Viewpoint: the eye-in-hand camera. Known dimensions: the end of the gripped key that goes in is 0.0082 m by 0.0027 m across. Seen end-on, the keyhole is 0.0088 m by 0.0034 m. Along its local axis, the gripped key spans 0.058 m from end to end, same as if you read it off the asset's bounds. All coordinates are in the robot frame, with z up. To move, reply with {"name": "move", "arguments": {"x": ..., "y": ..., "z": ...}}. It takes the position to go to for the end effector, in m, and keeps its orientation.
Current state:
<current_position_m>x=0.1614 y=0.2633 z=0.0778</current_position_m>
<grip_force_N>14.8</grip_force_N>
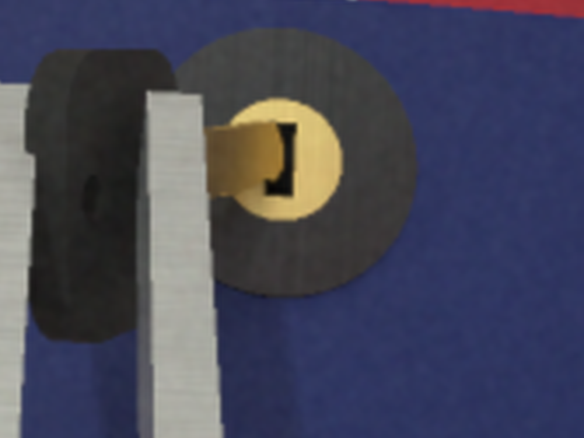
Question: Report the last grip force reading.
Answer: 14.8 N
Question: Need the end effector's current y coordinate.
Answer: 0.2633
